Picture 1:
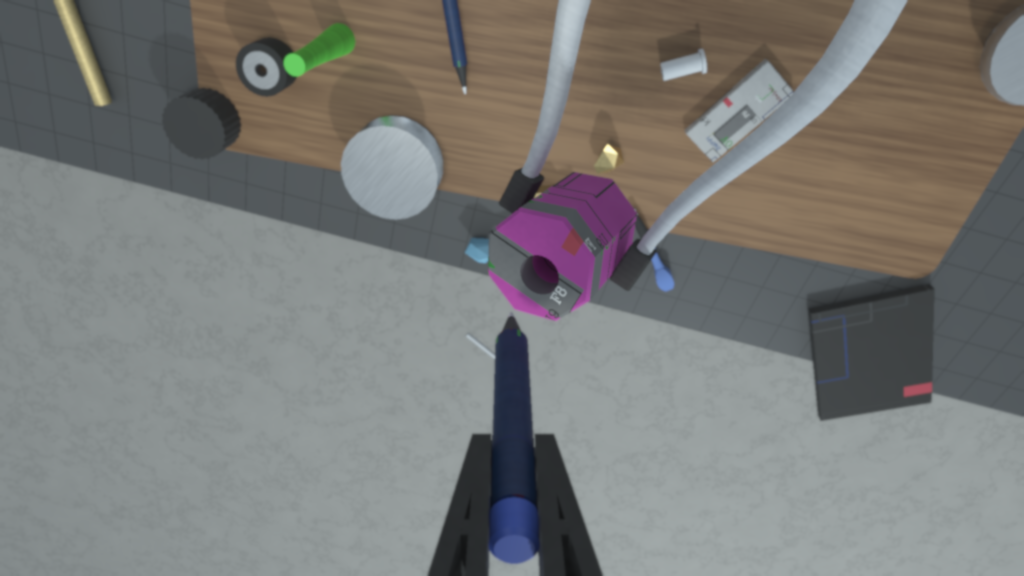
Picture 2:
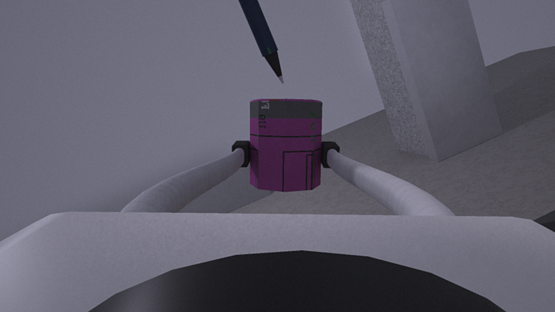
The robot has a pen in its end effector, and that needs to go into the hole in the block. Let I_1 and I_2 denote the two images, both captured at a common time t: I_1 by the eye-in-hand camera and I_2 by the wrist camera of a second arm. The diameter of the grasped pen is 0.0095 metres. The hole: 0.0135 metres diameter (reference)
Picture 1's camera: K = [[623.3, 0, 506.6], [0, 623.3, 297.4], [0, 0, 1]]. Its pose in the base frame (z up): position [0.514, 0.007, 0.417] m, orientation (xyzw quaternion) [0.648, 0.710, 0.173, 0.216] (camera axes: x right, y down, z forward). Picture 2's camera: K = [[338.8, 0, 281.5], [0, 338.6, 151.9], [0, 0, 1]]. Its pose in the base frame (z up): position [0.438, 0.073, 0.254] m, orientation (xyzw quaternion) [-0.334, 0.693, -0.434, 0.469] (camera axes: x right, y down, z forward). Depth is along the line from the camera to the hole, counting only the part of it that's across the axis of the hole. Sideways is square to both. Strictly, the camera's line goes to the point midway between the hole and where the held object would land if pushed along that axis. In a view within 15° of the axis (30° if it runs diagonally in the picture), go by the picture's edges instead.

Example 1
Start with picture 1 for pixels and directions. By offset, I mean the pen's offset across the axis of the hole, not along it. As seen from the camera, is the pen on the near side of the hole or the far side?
far
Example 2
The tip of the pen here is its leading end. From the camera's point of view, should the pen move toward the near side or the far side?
Toward the near side.
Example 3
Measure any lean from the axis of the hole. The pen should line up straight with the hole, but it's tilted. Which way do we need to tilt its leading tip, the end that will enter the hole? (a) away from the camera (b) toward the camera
b
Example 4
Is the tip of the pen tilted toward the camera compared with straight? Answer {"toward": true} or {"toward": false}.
{"toward": false}
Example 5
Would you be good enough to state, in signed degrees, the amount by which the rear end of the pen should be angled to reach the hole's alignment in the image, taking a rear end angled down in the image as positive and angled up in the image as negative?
-20°
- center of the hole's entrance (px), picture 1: [539, 275]
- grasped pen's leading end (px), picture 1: [511, 313]
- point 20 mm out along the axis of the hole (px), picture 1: [511, 301]
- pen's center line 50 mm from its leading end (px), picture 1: [512, 411]
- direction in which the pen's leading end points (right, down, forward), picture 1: [0.00, -0.45, 0.89]
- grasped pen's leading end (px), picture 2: [283, 83]
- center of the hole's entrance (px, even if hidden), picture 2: [282, 100]
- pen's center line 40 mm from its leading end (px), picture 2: [253, 14]
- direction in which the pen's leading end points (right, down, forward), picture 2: [0.39, 0.87, 0.29]
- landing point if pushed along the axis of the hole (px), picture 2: [282, 101]
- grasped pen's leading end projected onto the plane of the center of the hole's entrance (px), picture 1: [524, 300]
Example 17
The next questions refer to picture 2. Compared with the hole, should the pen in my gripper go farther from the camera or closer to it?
It should go closer to the camera.
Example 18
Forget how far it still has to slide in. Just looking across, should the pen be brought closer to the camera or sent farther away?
closer
